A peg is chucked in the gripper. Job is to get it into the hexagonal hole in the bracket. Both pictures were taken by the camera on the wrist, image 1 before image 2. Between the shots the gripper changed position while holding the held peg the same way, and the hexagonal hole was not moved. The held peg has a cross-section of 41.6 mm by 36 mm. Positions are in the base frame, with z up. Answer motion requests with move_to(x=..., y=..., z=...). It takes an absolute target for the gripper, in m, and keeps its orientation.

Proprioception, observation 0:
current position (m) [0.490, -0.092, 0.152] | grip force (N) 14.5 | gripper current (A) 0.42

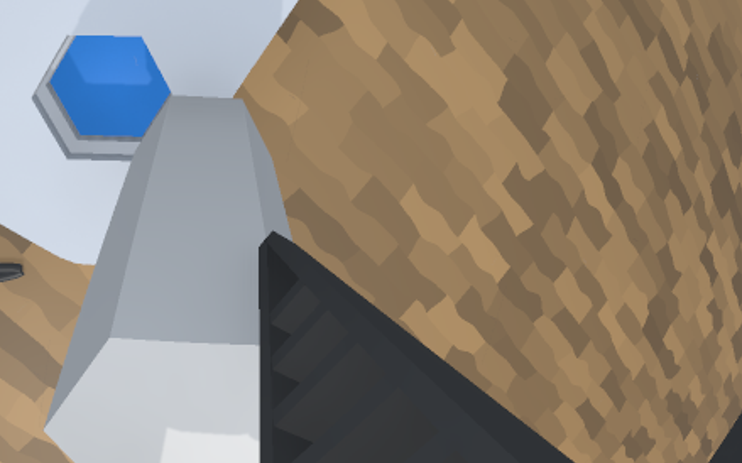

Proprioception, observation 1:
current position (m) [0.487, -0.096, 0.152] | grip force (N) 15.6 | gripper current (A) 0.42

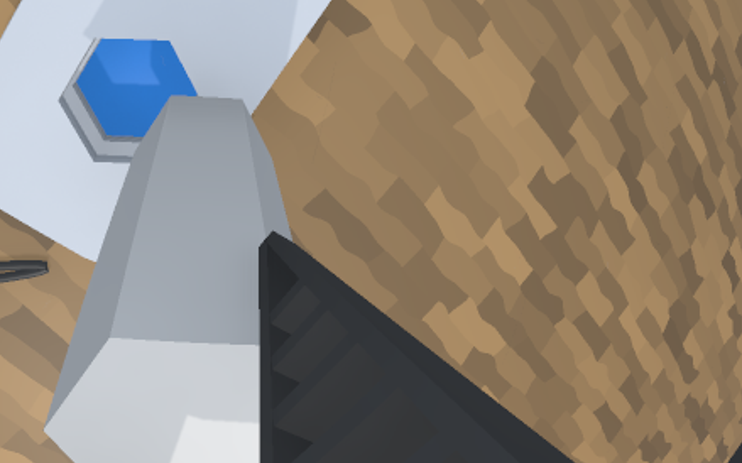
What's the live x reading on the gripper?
0.487 m
